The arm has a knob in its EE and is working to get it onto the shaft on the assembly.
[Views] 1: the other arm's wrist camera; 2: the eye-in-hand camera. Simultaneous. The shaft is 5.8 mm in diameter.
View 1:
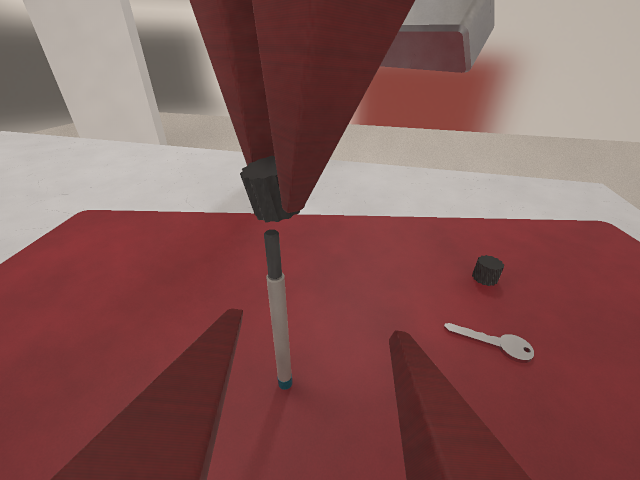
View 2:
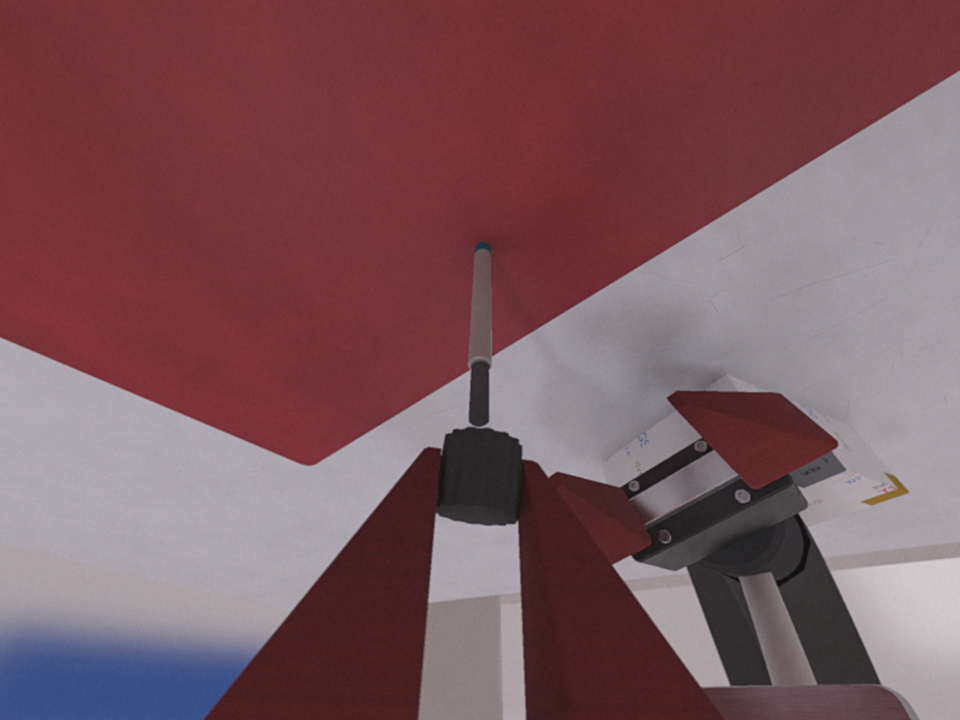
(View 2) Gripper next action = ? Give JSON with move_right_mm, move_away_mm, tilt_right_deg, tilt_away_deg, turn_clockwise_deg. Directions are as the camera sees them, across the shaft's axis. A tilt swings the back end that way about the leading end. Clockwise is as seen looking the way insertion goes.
{"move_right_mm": -1.2, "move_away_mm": 4.2, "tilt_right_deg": 5, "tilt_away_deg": -10, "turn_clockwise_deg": 0}
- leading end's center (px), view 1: (280, 207)
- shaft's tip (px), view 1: (271, 232)
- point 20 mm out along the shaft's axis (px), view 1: (266, 183)
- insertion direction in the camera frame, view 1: [-0.01, 0.84, 0.54]
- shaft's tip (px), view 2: (478, 422)
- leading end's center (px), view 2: (483, 443)
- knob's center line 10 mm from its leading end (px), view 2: (478, 485)
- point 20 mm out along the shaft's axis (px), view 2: (477, 493)
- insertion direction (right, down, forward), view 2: [0.02, -0.70, 0.72]
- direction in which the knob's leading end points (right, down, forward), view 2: [0.11, -0.81, 0.58]
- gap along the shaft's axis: 9 mm
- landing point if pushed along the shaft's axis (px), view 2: (483, 412)
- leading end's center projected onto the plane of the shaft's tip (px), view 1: (281, 229)
